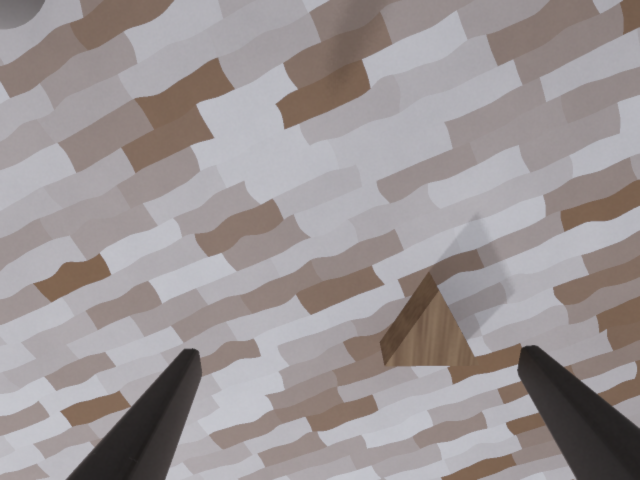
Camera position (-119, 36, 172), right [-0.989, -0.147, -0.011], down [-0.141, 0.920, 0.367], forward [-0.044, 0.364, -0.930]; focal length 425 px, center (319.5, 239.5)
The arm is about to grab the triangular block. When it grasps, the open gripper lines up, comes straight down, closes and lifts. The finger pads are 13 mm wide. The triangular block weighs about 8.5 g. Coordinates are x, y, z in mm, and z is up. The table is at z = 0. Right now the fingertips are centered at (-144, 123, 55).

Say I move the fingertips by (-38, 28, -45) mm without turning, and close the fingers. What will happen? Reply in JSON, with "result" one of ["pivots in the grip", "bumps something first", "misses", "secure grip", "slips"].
{"result": "secure grip"}
